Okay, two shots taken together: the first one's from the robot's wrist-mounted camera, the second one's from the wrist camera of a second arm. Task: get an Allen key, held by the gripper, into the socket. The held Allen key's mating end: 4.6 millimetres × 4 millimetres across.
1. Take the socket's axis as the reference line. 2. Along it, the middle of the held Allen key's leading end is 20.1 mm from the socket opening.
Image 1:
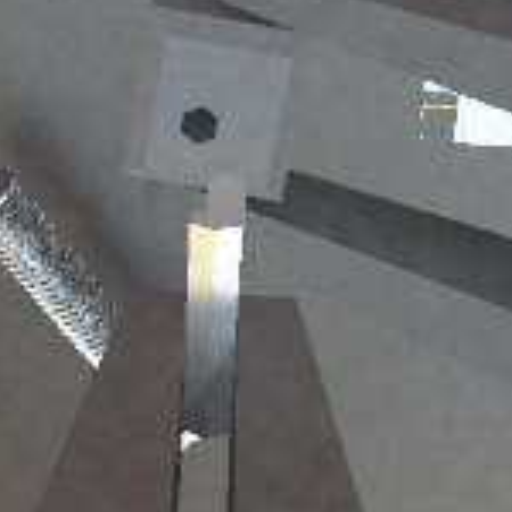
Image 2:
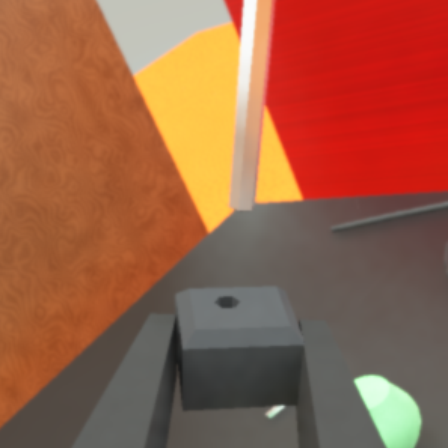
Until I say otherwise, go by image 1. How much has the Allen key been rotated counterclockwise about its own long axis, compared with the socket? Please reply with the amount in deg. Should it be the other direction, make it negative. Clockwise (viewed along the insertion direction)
7
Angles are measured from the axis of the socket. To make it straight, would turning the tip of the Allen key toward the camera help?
Yes
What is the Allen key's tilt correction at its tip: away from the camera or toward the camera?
The tip needs 3° toward the camera.
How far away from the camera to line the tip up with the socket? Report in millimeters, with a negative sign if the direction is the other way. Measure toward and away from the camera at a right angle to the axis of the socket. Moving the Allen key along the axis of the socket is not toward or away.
0.9
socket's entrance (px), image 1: (199,125)
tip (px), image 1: (227,190)
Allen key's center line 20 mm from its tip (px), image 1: (219,267)
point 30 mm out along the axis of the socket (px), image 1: (190,236)
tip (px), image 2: (241,207)
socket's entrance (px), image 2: (227,302)
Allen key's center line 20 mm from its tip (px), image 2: (252,83)
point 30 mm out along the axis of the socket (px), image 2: (233,142)
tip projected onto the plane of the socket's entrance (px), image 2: (236,311)
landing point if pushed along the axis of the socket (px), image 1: (230,120)
